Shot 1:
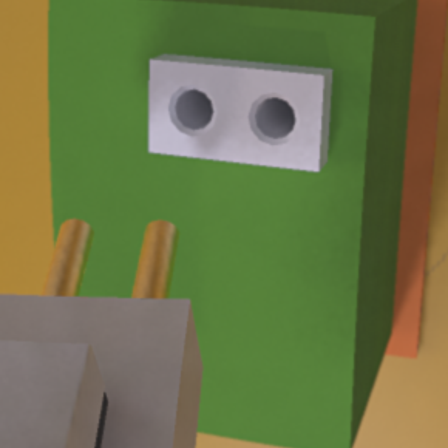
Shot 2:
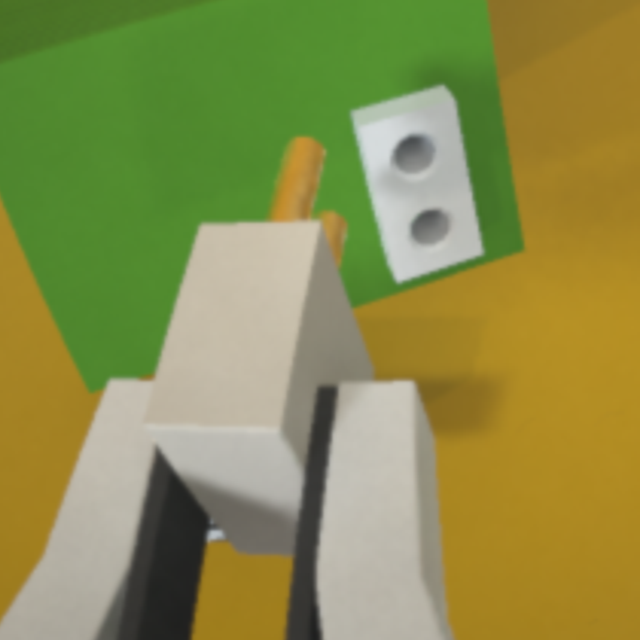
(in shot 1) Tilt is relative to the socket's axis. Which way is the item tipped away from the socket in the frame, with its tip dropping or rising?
rising
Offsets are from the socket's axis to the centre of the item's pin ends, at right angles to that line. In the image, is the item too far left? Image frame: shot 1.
Yes
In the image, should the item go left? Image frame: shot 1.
No
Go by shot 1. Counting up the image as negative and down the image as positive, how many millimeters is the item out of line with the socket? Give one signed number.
+13.7 mm
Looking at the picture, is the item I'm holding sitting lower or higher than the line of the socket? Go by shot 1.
lower
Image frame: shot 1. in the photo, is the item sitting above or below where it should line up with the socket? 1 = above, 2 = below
2
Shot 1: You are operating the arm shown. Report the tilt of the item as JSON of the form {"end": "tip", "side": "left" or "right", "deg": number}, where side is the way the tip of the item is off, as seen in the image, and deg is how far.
{"end": "tip", "side": "left", "deg": 10.1}
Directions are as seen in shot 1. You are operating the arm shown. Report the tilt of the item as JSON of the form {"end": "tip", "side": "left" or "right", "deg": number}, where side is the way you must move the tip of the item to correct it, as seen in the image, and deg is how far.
{"end": "tip", "side": "right", "deg": 10.1}
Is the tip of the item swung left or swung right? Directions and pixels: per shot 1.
It's swung left.
